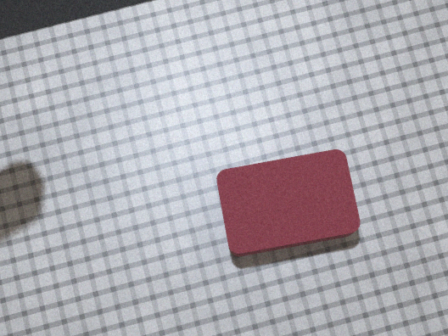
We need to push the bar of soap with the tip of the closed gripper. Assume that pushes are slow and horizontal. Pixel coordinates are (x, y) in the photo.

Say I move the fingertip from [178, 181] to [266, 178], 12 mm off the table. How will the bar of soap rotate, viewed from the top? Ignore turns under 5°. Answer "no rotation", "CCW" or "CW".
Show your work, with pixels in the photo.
In the photo, it goes mostly right.
The center of mass is at [286, 203].
The push's line passes above the center of mass.
Pushing right, above the center of mass, turns it clockwise.
Answer: CW
